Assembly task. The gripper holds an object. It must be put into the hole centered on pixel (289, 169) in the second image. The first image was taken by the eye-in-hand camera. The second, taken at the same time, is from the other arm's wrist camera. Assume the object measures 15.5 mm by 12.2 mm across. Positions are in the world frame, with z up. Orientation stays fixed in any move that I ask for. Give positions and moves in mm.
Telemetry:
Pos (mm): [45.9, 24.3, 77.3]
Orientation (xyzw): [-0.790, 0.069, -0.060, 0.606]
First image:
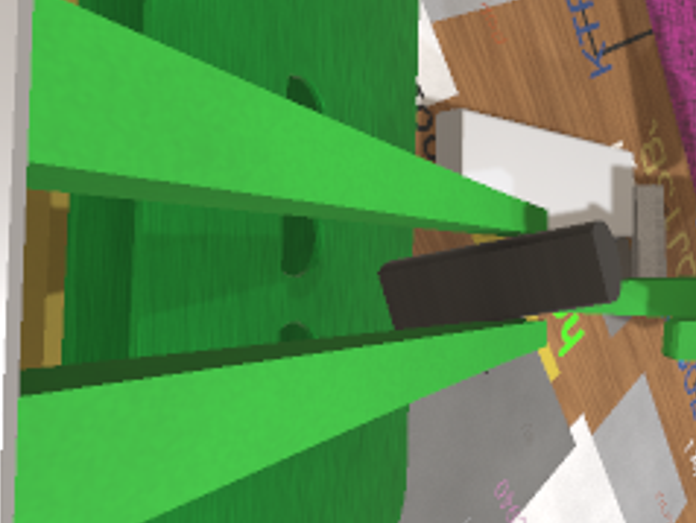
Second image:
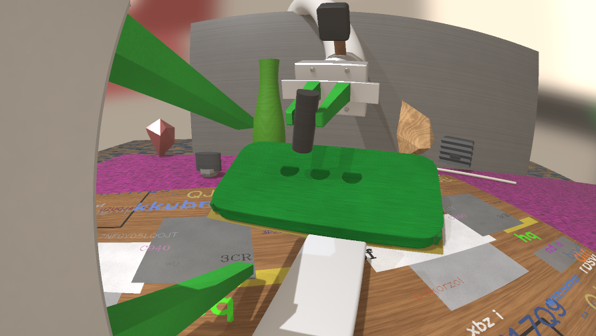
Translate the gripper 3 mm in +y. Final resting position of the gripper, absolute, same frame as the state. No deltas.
[45.9, 27.3, 77.3]
